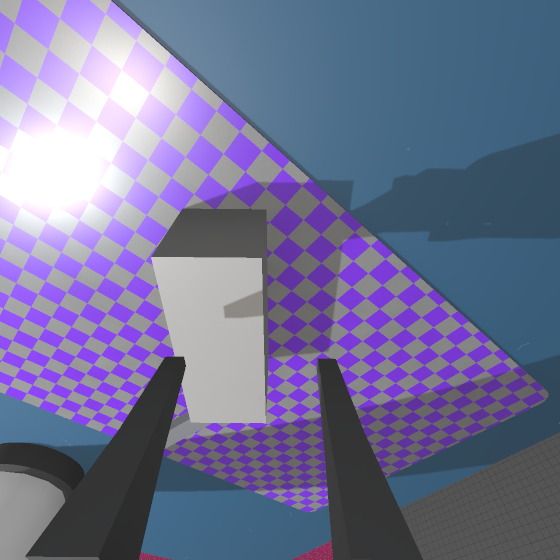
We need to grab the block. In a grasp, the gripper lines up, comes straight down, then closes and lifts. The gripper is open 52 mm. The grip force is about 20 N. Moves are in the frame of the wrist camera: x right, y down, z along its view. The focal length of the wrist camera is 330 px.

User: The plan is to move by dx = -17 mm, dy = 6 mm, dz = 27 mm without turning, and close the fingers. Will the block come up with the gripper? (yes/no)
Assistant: no

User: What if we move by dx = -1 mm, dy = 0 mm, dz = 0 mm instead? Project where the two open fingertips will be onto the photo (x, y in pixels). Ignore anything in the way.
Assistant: (182, 362) and (314, 364)

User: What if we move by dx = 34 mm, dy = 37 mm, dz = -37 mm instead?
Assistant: (267, 525) and (452, 527)

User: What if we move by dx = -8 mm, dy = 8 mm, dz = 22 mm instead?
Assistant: (180, 367) and (293, 368)

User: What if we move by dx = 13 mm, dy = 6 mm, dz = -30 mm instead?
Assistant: (201, 404) and (372, 406)
